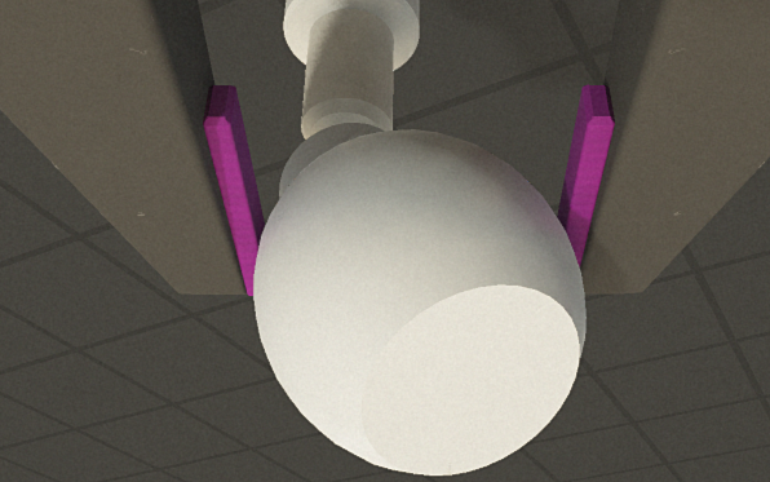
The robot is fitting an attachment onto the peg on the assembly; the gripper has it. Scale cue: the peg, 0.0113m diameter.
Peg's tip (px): (346, 136)
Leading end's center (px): (345, 184)
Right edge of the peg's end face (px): (382, 139)
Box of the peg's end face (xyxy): [310, 112, 382, 159]
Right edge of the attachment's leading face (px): (408, 179)
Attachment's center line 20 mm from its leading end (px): (402, 274)
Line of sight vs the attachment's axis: 31.3 degrees
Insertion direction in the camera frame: [0.00, -0.84, 0.54]
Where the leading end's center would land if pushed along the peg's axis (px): (348, 119)
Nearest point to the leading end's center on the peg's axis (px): (343, 201)
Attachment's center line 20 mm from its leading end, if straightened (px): (337, 338)
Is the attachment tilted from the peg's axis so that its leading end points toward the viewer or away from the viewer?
Away
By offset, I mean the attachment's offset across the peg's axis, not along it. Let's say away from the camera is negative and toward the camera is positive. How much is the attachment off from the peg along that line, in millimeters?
+3.2 mm
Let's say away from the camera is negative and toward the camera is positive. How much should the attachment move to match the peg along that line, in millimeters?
-3.2 mm
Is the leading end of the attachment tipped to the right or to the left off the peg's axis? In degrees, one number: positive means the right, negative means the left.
-17.6
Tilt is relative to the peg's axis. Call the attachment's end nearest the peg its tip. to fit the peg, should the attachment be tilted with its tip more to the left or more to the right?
right
